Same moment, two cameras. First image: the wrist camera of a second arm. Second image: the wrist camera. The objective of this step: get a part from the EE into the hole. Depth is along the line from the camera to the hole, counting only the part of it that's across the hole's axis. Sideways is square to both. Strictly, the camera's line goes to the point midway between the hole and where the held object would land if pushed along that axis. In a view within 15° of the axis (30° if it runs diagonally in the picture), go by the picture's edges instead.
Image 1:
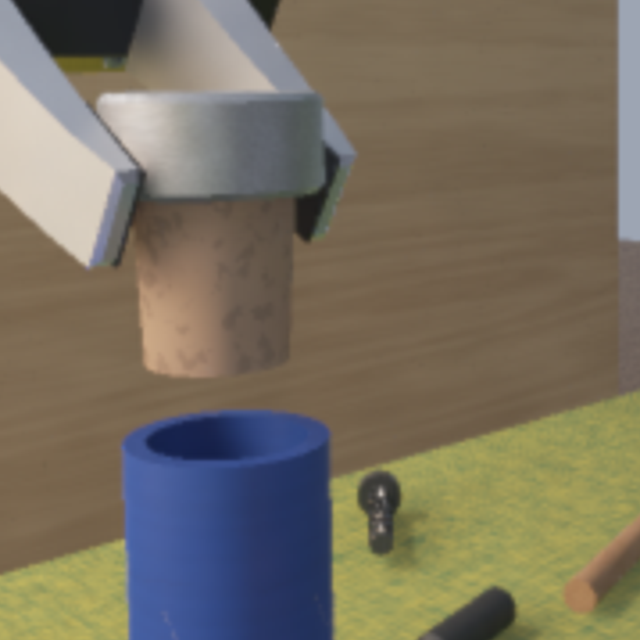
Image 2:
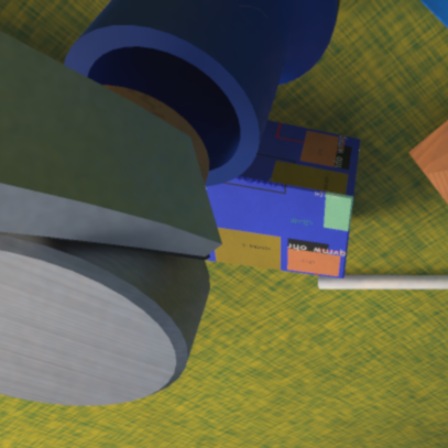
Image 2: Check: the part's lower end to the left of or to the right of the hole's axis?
left
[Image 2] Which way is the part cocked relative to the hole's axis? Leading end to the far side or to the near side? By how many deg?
0°
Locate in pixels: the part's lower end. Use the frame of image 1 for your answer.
[218, 360]
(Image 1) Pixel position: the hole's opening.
[227, 436]
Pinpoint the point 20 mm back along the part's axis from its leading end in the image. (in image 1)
[214, 215]
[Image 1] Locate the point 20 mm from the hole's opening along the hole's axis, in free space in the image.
[223, 293]
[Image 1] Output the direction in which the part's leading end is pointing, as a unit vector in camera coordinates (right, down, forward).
[0.01, 1.00, 0.10]
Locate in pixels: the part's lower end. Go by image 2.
[137, 148]
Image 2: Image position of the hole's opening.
[167, 115]
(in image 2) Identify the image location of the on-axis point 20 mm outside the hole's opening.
[127, 191]
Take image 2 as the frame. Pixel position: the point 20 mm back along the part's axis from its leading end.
[88, 237]
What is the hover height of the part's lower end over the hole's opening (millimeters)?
11
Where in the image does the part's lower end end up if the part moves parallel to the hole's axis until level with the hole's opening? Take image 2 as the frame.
[158, 111]
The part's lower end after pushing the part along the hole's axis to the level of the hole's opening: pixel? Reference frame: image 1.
[220, 435]
